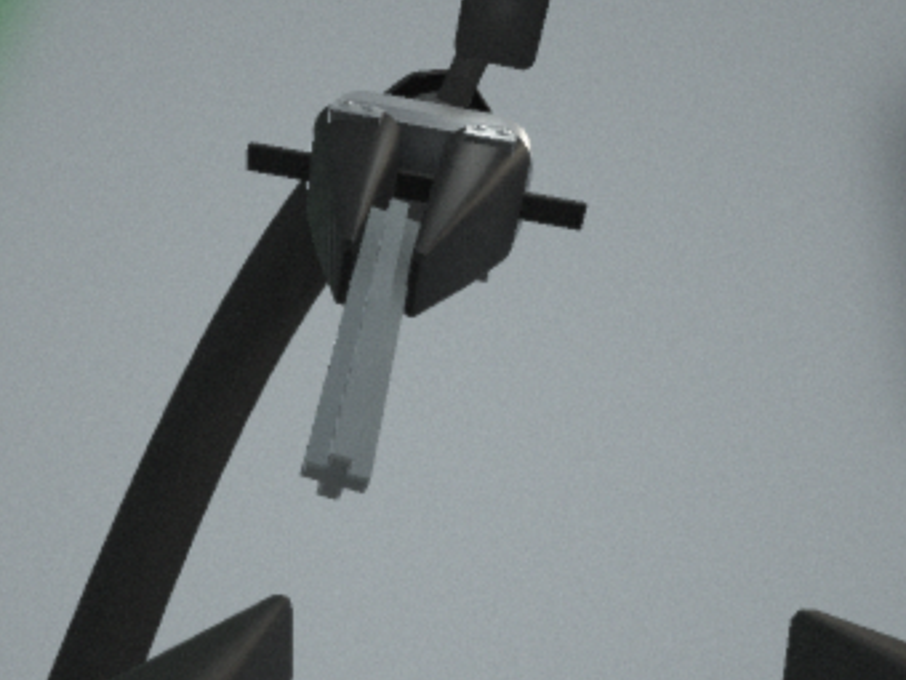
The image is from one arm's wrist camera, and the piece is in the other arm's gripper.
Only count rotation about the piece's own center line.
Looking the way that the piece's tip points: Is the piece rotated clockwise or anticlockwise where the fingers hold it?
Anticlockwise
